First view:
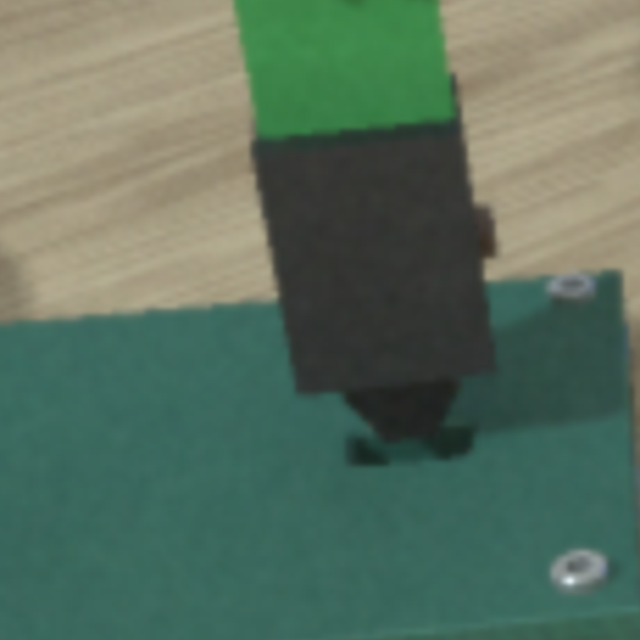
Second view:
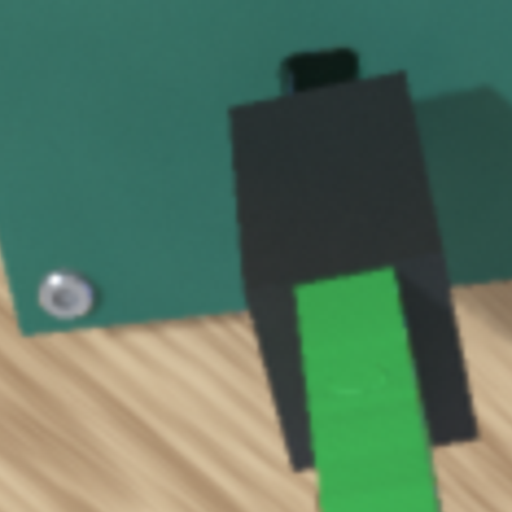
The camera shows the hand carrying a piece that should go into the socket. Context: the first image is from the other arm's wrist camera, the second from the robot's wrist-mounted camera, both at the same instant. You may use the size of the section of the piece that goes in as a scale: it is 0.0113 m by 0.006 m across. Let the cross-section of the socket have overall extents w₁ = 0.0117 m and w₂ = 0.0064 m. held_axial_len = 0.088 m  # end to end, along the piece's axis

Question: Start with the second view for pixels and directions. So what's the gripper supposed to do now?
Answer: Roll the piece 4° clockwise, as seen from its tail end. Then push it straight in.
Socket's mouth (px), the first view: [411, 441]
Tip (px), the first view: [410, 434]
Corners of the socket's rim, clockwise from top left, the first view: [353, 430], [472, 419], [470, 453], [350, 464]
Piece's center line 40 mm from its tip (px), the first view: [346, 49]
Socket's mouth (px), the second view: [328, 111]
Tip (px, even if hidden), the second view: [327, 117]
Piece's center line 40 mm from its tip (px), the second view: [373, 423]
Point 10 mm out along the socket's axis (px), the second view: [334, 176]
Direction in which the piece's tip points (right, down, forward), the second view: [0.02, -0.61, 0.80]
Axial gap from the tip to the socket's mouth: 1.0 mm
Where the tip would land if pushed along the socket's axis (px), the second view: [326, 110]
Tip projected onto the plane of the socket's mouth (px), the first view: [411, 442]
